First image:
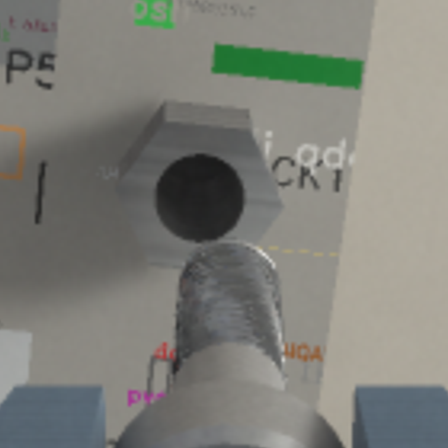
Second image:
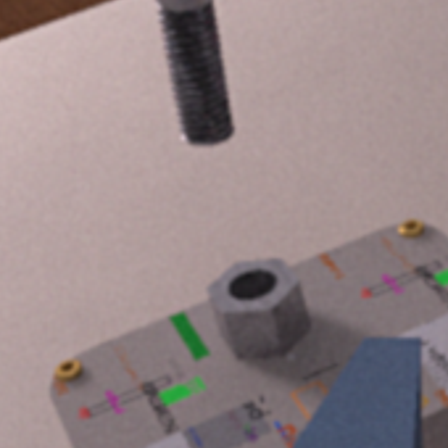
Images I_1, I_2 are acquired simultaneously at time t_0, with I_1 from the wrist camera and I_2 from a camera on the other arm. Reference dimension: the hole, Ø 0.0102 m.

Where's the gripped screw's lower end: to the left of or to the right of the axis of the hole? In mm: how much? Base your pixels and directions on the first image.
2.3 mm right

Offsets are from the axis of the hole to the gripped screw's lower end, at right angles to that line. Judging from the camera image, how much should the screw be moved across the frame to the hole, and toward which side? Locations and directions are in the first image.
2.3 mm toward the left

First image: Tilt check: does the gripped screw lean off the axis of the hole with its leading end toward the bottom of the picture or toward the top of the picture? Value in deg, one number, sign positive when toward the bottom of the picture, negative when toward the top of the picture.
-5

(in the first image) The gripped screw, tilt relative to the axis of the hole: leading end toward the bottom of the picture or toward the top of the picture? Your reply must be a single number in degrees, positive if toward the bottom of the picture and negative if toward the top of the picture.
-5

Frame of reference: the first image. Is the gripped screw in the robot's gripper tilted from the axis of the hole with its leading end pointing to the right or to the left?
Right

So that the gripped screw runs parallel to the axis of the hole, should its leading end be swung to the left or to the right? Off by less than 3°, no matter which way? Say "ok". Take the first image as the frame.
ok

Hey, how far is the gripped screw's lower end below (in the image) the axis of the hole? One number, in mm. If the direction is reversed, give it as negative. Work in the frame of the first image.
0.6
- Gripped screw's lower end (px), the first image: [229, 284]
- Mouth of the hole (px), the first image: [199, 198]
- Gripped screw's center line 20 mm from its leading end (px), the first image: [229, 367]
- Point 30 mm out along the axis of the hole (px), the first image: [204, 269]
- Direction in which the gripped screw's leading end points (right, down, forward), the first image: [0.00, -0.43, 0.90]
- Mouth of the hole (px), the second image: [252, 284]
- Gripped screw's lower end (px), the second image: [208, 134]
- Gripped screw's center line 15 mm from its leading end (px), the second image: [194, 58]
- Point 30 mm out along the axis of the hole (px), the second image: [215, 156]
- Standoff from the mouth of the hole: 33.4 mm
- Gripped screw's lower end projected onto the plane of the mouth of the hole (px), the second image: [249, 278]
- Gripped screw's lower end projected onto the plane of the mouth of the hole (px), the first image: [219, 203]
